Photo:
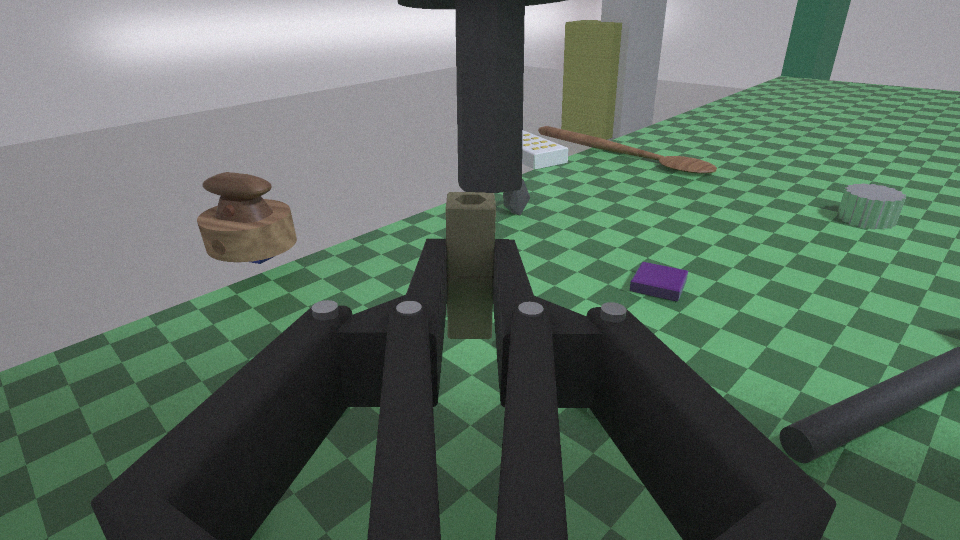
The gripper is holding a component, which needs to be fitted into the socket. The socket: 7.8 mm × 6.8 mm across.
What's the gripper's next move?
Tilt the component's back end 11 degrees closer to the camera, pivoting on its tip. Roll it 21 degrees counterclockwise, as seen from its back end. Move the component 0.0026 m left and 0.0710 m farther from the camera. Then guide it straight in.
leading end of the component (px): [489, 188]
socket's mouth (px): [470, 199]
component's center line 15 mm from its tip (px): [489, 26]
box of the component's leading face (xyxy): [458, 184, 520, 193]
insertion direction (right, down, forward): [-0.02, 0.88, 0.48]
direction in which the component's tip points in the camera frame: [0.01, 0.96, 0.29]
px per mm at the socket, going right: 4.1
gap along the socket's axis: 0.0283 m
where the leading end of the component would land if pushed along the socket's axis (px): [483, 402]
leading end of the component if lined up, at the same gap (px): [471, 76]
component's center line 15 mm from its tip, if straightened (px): [493, 24]
